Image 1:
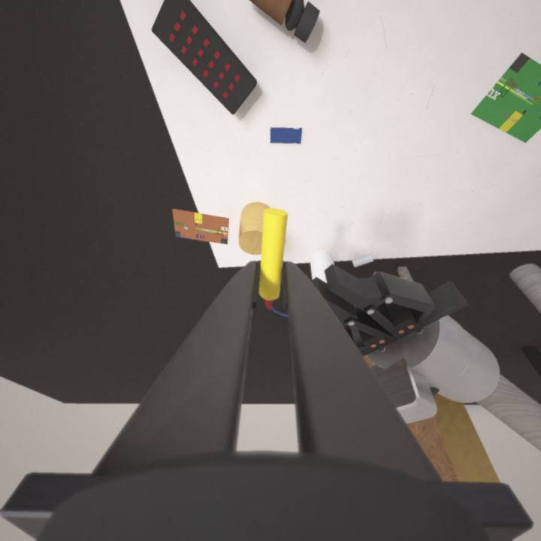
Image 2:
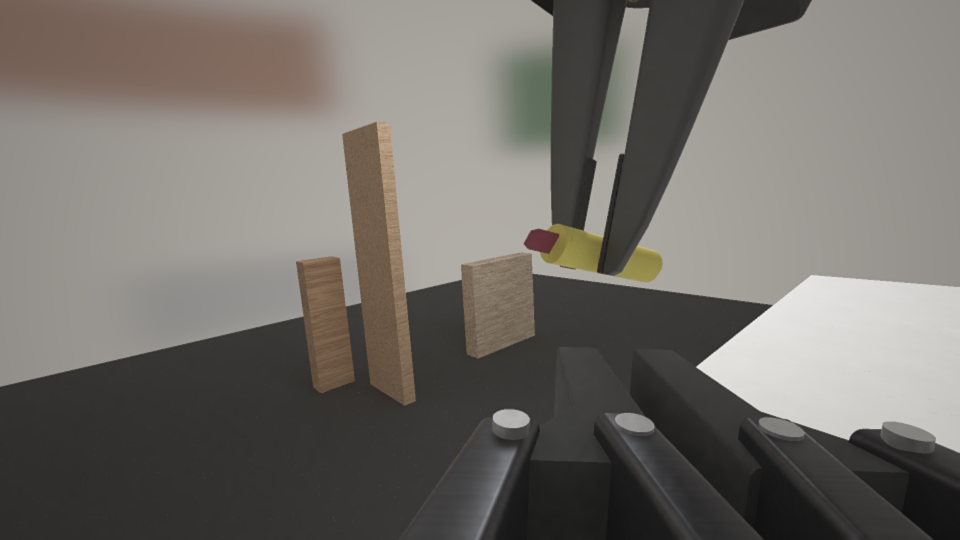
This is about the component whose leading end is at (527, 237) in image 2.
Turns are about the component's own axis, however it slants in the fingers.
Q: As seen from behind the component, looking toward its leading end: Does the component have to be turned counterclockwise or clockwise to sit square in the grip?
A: Clockwise
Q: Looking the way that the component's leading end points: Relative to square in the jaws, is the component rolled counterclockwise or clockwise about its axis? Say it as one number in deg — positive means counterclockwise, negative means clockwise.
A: 28
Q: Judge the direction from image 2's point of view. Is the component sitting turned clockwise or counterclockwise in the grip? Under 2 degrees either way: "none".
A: Clockwise
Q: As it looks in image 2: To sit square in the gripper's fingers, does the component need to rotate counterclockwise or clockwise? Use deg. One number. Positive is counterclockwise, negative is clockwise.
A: 28
